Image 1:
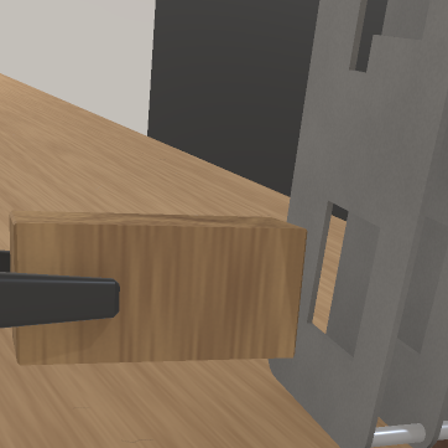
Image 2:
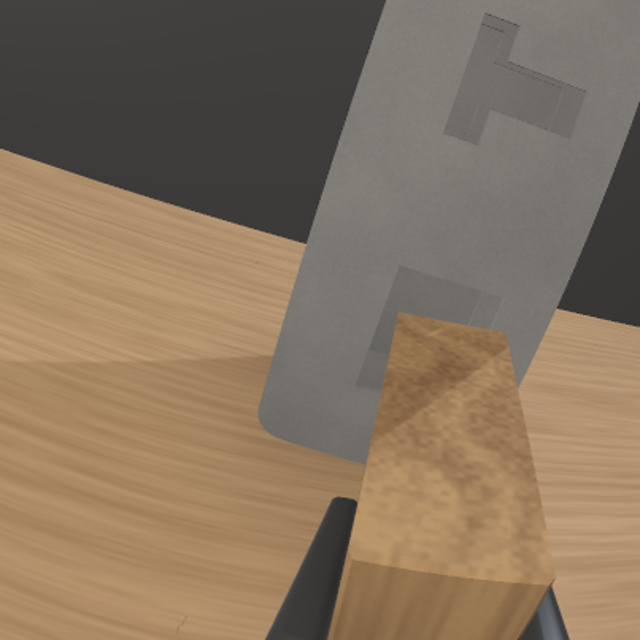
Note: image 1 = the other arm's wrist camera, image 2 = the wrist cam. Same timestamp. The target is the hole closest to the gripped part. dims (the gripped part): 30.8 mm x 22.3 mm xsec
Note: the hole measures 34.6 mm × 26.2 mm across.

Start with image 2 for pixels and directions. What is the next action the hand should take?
Tilt the gripped part's rear end 4° right, pivoting on its tip. Turn it 8° clockwise, as seen from its rear end. Then slide it straight in.
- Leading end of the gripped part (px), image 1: (284, 285)
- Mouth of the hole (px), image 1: (340, 280)
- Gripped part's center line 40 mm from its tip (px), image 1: (126, 285)
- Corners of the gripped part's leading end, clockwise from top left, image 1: (274, 219), (307, 231), (294, 354), (264, 332)
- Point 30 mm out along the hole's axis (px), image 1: (232, 282)
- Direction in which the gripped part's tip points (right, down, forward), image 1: [0.96, -0.04, 0.27]
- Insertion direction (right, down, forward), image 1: [0.94, -0.07, 0.32]
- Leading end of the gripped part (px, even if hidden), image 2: (436, 384)
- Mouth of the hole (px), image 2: (427, 344)
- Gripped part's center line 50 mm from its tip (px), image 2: (428, 555)
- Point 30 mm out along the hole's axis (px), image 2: (433, 415)
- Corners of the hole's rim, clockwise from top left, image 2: (399, 265), (505, 298), (452, 414), (354, 386)
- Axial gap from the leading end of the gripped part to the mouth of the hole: 16.6 mm
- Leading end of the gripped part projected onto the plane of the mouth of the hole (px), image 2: (433, 348)
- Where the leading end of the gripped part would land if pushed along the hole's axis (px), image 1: (342, 284)
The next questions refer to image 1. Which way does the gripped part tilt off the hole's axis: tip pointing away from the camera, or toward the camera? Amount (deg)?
Toward, 4°
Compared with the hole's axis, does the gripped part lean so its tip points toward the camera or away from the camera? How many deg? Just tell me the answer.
Toward, 4°
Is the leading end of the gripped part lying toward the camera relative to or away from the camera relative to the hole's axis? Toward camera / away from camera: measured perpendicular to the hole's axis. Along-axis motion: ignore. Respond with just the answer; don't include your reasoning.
Toward
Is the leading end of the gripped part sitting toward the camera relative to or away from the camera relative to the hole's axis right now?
Toward
